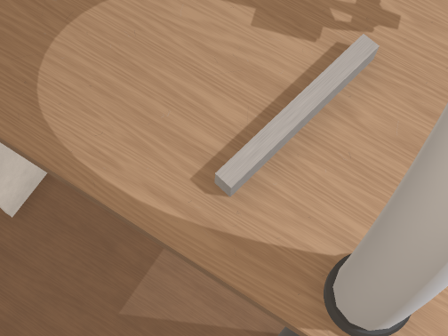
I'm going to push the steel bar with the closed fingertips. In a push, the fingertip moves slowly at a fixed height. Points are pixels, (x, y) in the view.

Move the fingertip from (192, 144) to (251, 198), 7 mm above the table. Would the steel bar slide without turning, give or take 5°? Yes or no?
No
